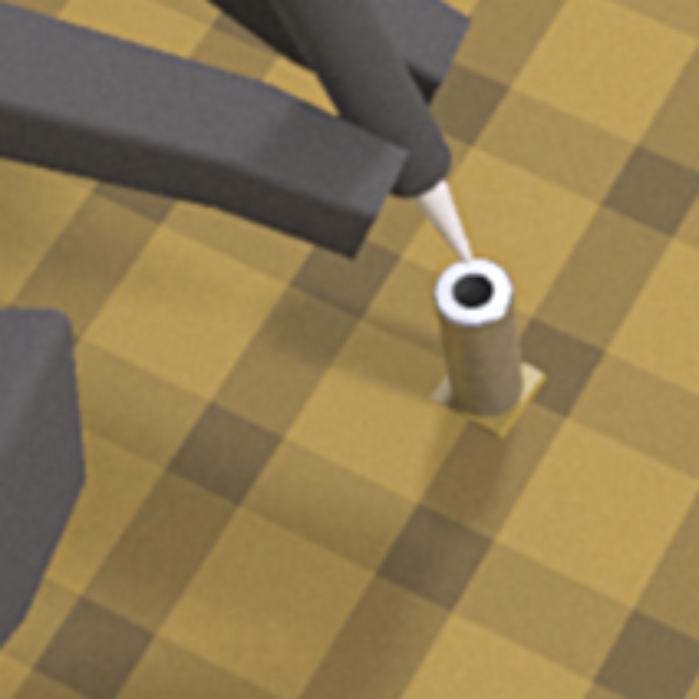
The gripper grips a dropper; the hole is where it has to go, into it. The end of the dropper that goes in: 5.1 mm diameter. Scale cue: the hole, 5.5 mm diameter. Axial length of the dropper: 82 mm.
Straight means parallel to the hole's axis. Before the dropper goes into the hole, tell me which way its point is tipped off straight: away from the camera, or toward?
Toward

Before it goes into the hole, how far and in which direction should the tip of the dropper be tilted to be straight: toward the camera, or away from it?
3° away from the camera

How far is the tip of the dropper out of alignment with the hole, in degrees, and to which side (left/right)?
13 degrees, right
